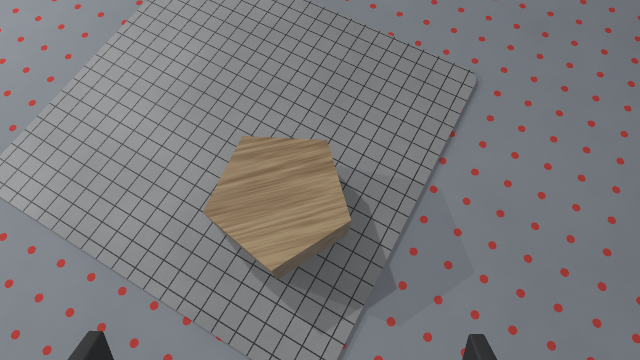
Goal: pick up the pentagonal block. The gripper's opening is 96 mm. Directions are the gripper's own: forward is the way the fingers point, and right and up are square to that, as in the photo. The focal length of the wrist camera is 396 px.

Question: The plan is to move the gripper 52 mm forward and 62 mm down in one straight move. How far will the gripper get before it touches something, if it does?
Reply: All the way

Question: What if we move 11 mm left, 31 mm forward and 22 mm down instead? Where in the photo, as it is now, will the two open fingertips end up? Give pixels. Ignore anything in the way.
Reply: [136, 318] and [398, 320]

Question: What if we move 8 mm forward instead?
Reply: [124, 326] and [454, 328]
